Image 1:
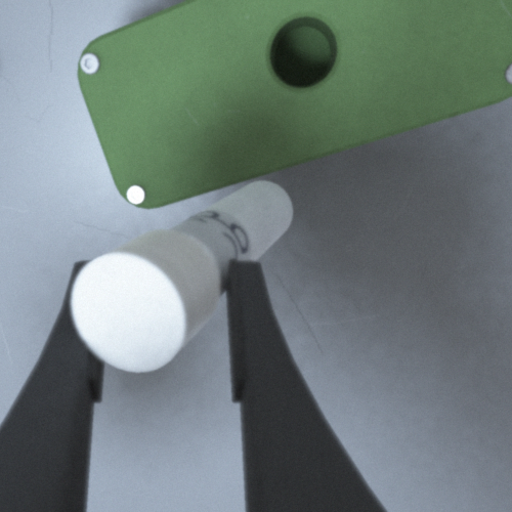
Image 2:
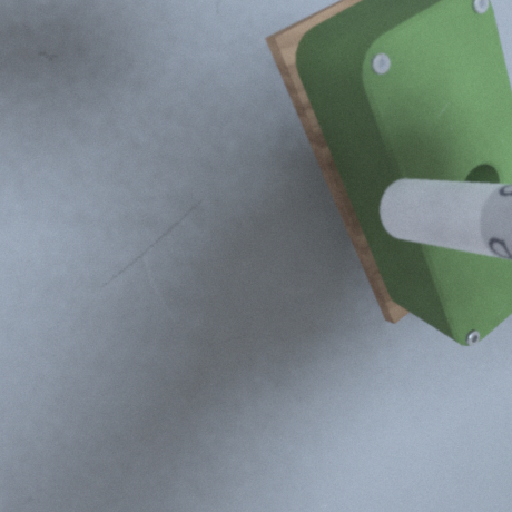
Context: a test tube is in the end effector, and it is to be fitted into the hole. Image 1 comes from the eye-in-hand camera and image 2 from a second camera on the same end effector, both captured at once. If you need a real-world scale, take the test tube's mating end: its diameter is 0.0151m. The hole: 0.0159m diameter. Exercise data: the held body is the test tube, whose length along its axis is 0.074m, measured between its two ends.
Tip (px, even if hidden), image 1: (263, 210)
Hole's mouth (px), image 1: (303, 53)
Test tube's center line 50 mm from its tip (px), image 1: (189, 266)
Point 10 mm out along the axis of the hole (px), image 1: (303, 51)
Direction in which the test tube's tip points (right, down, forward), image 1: [0.39, -0.35, 0.85]
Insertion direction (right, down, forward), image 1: [0.18, -0.36, 0.91]
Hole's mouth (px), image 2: (482, 191)
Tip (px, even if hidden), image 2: (403, 208)
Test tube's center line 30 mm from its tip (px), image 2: (485, 218)
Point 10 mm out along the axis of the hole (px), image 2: (507, 200)
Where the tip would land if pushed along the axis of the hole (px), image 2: (381, 199)
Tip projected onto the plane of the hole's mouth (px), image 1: (265, 203)

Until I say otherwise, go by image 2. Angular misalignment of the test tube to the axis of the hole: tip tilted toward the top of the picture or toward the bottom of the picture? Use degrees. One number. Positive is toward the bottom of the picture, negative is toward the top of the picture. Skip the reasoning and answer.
10.3

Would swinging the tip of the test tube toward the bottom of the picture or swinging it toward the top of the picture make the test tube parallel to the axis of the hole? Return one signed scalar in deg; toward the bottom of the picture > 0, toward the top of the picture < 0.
-10.3

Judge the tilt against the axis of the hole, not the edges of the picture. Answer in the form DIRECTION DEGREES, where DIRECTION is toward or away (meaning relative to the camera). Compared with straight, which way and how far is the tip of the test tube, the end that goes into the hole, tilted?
away 6.7

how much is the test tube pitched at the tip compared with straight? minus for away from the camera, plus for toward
-6.7°

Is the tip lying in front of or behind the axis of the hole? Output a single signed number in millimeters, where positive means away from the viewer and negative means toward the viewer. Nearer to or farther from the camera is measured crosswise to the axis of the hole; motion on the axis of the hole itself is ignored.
-35.0

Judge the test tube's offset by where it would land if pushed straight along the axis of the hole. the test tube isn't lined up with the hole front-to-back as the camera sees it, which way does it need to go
back, away from the camera
